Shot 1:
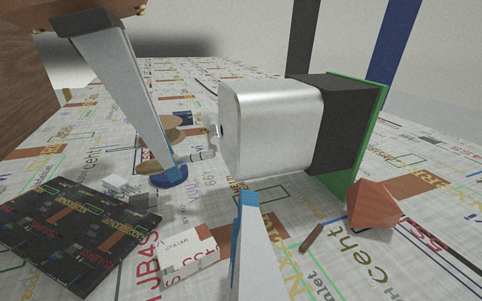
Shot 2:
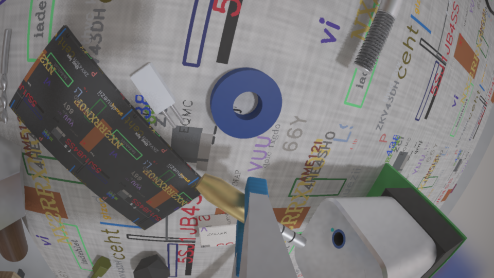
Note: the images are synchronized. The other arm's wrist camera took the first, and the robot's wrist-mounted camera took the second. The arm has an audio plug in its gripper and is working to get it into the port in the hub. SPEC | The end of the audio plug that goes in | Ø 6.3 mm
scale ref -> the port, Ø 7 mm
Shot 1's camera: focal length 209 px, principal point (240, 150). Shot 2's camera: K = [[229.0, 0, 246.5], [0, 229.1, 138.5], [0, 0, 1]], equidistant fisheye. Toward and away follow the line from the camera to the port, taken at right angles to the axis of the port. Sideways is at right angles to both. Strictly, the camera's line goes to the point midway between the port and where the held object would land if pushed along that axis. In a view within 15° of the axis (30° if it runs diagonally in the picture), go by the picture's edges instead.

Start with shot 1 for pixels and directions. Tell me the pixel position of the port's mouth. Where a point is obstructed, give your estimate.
(221, 130)
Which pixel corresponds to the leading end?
(214, 153)
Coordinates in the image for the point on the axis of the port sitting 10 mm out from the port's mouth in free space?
(208, 132)
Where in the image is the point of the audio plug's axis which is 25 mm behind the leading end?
(182, 160)
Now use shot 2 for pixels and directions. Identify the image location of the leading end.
(303, 243)
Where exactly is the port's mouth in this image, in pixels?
(338, 238)
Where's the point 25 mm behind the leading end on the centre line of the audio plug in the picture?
(267, 222)
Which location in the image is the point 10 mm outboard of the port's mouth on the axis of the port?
(323, 241)
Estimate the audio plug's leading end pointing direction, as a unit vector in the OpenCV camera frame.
[0.79, 0.58, 0.18]
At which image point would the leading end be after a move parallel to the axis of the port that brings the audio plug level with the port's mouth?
(316, 242)
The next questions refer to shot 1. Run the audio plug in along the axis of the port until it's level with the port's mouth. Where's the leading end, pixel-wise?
(226, 151)
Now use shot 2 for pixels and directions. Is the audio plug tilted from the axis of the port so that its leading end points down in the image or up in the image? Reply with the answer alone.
Down
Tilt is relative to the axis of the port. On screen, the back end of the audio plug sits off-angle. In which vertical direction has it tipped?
Up
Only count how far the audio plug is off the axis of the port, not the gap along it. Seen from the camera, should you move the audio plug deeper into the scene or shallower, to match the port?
Shallower
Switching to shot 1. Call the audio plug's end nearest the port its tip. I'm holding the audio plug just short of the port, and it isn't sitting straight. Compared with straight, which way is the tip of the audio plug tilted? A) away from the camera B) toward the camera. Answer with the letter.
B
